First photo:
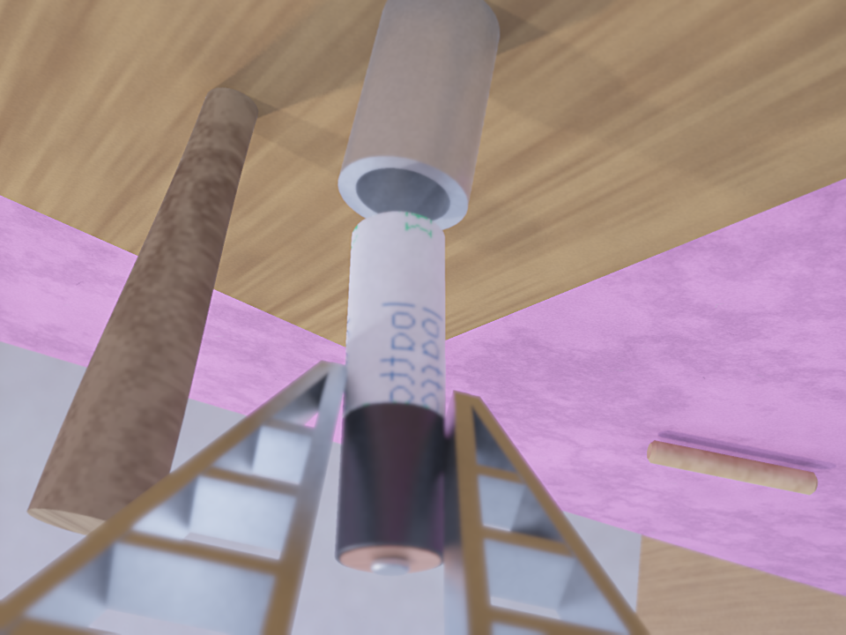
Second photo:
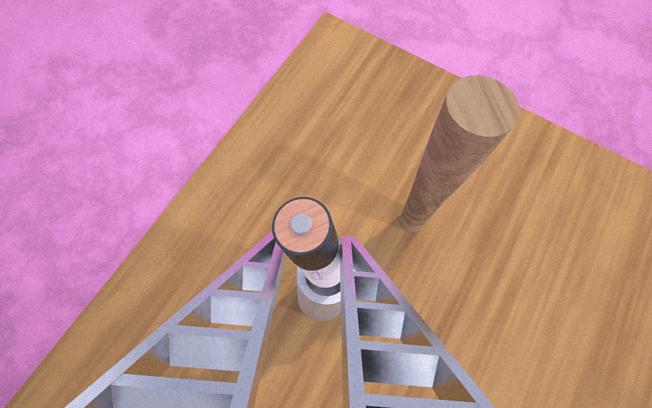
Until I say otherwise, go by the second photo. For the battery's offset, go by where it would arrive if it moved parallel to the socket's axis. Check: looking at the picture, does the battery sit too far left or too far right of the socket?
Too far left
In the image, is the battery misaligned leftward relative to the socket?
Yes
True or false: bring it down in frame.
True
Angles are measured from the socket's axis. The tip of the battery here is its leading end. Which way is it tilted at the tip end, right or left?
right
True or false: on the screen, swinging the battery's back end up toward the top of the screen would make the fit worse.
False
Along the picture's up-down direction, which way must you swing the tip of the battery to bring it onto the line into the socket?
Downward
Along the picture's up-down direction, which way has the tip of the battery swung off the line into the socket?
Upward
